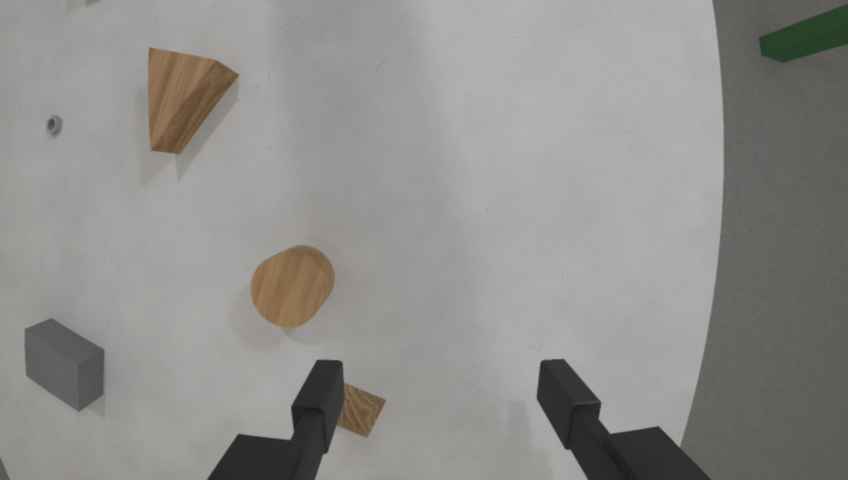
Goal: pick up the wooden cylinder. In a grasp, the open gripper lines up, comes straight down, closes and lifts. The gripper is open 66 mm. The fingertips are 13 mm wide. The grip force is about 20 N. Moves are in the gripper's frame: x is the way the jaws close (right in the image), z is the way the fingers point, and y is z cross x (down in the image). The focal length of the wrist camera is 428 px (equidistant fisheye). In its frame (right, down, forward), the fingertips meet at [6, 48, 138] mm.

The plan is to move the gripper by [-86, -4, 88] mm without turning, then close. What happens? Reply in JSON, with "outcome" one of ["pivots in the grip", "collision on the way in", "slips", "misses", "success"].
{"outcome": "success"}
